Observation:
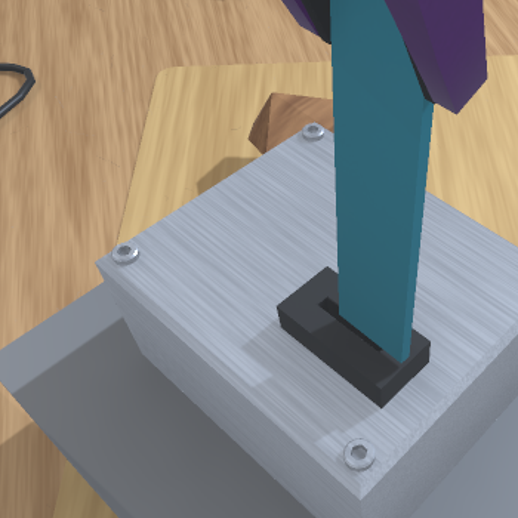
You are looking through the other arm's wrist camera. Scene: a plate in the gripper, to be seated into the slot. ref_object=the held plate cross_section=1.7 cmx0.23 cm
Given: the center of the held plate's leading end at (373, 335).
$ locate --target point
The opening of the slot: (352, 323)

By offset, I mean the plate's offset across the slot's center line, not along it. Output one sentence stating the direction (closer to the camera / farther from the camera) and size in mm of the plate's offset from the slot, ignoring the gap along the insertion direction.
The plate is 4.5 mm closer to the camera.
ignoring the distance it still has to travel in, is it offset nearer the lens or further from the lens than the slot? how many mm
nearer the lens, 4.5 mm
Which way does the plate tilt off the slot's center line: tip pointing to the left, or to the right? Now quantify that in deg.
left, 3°
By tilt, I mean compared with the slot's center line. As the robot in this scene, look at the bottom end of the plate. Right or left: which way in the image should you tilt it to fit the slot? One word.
right
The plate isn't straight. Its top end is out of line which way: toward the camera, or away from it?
away
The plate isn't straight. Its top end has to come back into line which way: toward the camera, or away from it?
toward
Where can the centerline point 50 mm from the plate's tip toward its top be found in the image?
(379, 125)
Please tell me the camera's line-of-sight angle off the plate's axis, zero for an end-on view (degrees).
37°
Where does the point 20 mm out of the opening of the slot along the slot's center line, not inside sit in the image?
(346, 259)
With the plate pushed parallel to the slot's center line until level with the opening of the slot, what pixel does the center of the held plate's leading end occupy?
(373, 340)
